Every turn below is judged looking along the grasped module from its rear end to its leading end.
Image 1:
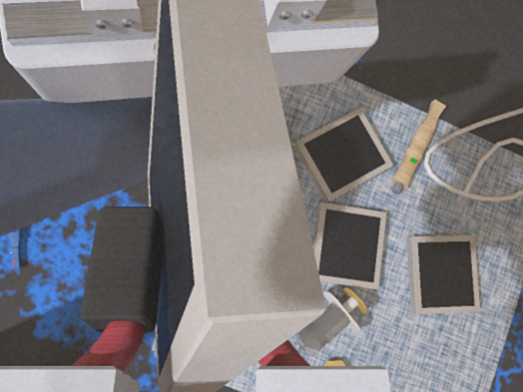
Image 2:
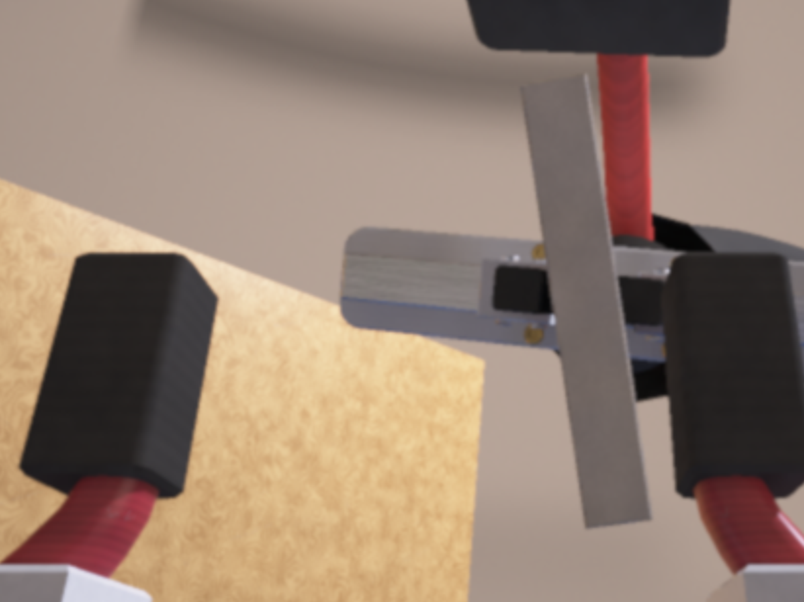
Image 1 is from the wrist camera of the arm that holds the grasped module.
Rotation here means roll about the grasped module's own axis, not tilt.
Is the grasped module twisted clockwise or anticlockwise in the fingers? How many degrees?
Clockwise, 14°

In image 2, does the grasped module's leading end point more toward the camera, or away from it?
Toward

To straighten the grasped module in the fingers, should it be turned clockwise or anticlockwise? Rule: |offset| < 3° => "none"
Anticlockwise
